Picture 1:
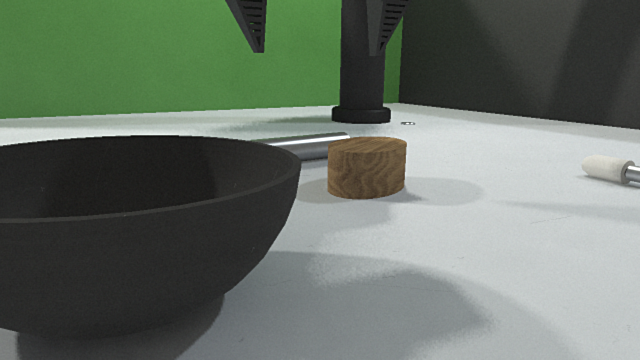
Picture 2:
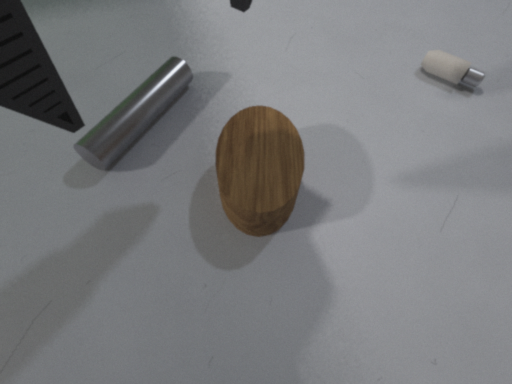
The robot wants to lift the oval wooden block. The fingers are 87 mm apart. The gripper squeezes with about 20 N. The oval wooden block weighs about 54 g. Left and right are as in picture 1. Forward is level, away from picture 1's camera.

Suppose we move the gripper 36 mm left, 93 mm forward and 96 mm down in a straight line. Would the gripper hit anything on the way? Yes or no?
Yes
